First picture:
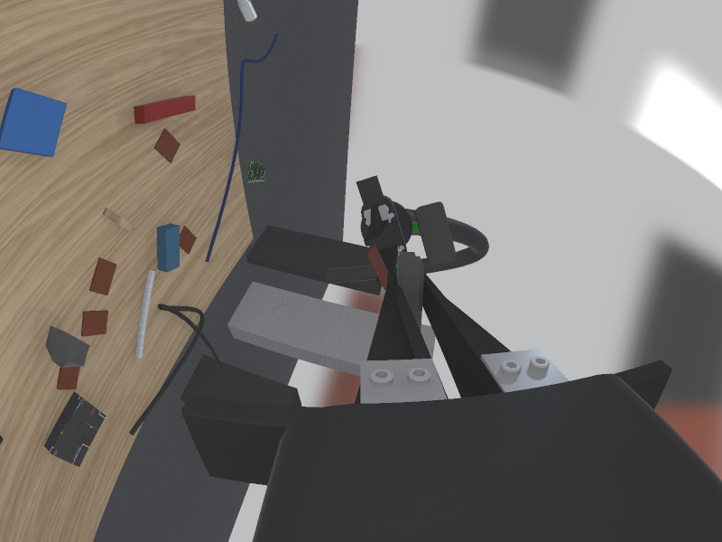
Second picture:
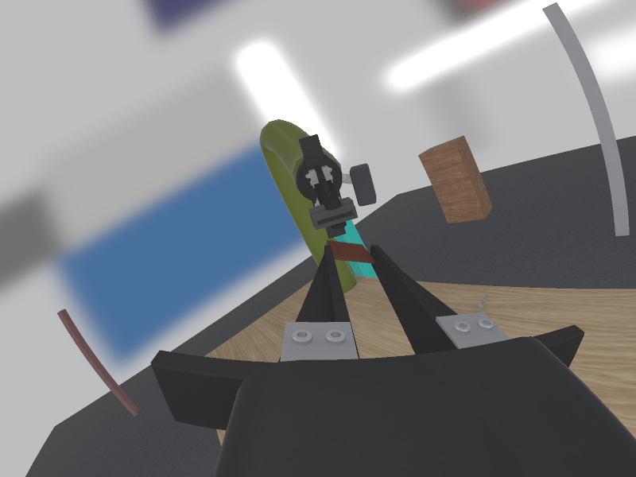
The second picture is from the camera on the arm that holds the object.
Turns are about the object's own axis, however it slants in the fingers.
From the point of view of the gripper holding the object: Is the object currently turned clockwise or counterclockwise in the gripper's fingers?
Clockwise
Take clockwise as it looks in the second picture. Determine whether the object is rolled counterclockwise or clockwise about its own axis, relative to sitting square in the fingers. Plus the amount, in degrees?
Clockwise, 7.5°
